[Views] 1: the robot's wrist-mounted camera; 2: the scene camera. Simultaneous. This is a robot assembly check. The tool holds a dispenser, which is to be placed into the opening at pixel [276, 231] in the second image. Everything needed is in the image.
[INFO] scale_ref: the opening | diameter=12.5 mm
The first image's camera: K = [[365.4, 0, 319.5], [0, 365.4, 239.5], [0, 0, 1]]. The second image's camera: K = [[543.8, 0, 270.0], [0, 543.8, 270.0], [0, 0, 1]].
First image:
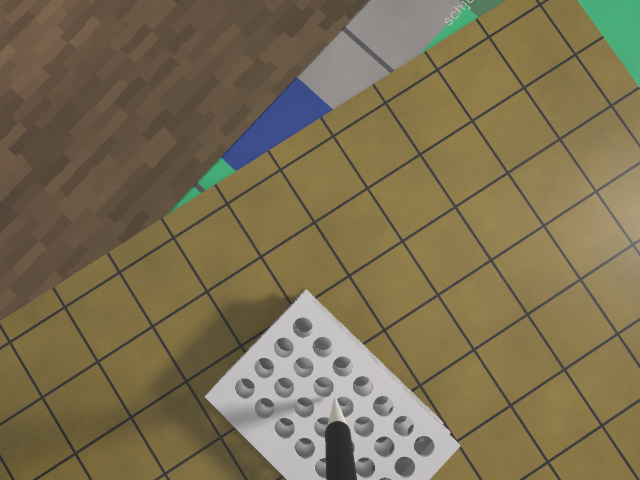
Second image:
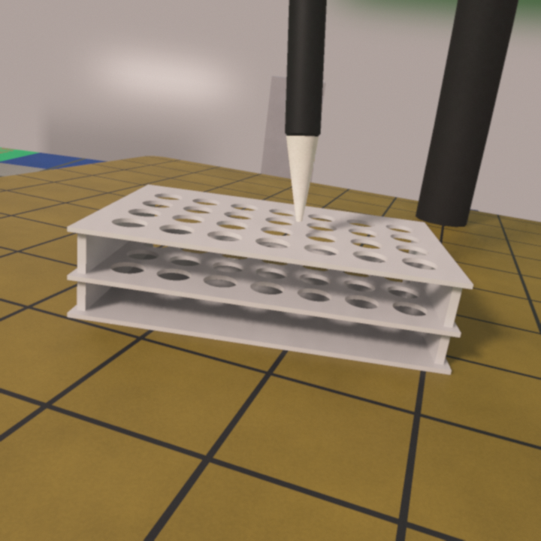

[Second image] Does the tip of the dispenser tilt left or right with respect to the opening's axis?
right

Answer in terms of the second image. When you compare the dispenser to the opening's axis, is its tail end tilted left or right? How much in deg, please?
left, 5.6 degrees
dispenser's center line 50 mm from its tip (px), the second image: [304, 81]
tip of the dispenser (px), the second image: [299, 221]
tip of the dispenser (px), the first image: [335, 400]
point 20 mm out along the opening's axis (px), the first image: [345, 421]

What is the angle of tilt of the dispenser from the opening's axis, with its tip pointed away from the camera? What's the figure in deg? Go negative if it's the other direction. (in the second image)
-5.6

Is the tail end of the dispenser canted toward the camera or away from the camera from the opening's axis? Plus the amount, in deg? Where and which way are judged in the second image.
away, 5.6 degrees
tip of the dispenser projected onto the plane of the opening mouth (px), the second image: [297, 234]
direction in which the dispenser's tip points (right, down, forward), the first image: [0.00, -0.09, 1.00]
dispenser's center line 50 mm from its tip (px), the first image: [339, 456]
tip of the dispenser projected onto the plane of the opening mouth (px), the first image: [334, 397]
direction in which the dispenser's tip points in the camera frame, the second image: [-0.03, 0.97, 0.22]
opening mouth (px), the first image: [343, 407]

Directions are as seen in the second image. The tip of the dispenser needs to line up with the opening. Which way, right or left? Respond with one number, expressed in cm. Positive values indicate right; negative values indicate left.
-0.8

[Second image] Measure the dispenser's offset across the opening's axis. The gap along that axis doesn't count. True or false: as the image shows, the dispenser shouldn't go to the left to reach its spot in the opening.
False
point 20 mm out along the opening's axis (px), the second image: [283, 179]

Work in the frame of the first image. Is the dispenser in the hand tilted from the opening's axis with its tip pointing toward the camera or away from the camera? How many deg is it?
toward, 7.9 degrees

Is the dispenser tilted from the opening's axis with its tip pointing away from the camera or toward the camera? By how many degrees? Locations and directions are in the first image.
toward, 7.9 degrees
